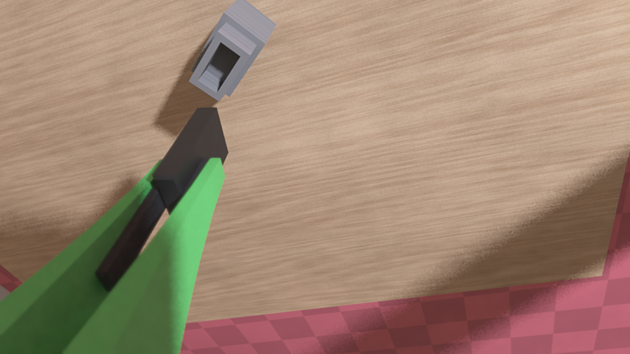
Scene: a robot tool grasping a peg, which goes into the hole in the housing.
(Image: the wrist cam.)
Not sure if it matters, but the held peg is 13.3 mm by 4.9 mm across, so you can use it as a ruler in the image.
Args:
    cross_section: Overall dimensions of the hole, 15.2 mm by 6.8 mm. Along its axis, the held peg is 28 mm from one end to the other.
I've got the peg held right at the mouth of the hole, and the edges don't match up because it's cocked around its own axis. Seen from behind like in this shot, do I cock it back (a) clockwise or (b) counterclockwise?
a

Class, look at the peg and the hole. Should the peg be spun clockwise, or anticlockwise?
clockwise

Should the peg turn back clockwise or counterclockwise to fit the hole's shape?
clockwise

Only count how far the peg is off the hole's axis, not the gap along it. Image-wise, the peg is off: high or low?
Low

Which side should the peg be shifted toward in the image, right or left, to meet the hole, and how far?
Left, 5.9 mm

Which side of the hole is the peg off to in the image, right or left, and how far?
Right, 5.9 mm
